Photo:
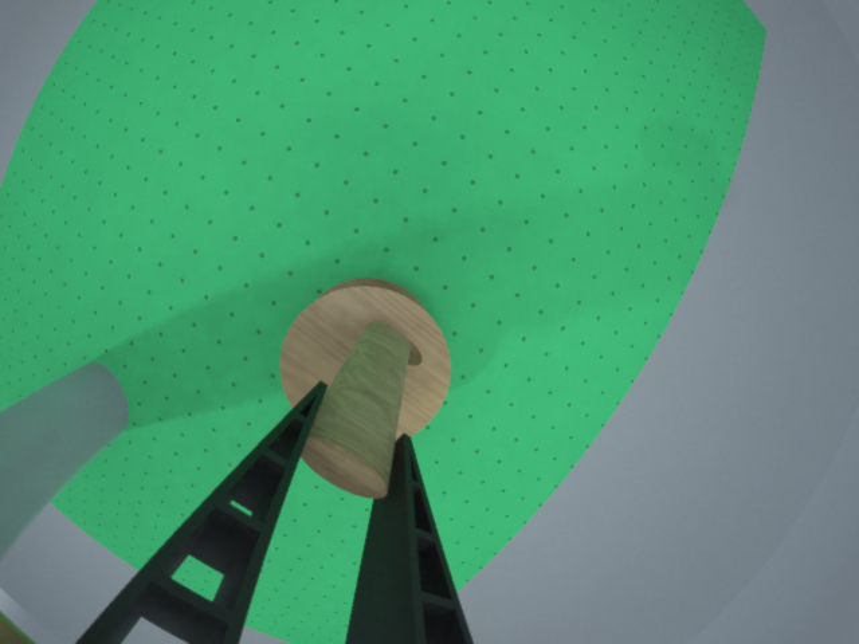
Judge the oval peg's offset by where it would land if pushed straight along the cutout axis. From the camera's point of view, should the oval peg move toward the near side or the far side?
Toward the far side.
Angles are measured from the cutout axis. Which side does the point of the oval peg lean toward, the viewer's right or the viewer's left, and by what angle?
The viewer's right, 8°
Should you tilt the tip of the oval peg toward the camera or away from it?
away
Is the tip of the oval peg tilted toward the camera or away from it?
toward
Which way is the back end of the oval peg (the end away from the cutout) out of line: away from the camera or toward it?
Away from the camera
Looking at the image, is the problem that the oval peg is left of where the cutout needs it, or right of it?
It's left of it.
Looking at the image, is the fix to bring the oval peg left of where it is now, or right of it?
The fix is to bring it right.
